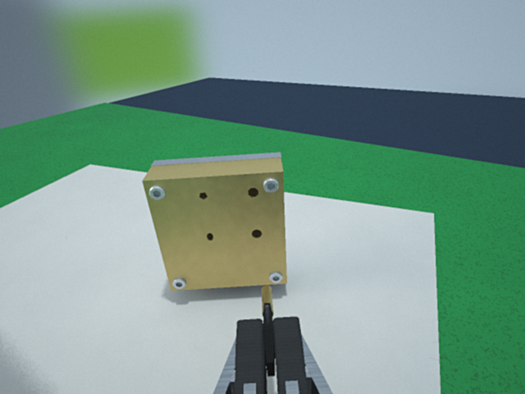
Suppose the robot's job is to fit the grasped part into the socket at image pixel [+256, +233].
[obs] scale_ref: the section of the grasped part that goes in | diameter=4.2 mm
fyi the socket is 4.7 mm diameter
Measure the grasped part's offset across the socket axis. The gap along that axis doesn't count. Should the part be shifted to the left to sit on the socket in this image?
Yes

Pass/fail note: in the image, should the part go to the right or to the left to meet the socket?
To the left

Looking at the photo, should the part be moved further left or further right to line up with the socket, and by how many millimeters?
Further left, 3.5 mm

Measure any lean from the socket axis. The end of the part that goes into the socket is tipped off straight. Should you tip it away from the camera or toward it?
toward

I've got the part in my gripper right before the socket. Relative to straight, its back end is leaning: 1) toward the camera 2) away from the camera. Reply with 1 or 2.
1

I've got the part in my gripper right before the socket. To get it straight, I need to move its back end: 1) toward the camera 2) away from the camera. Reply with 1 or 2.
2

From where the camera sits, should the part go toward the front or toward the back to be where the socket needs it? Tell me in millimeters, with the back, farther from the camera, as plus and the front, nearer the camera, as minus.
-9.8 mm

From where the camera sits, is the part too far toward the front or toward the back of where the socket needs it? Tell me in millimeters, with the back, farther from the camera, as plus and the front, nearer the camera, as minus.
+9.8 mm
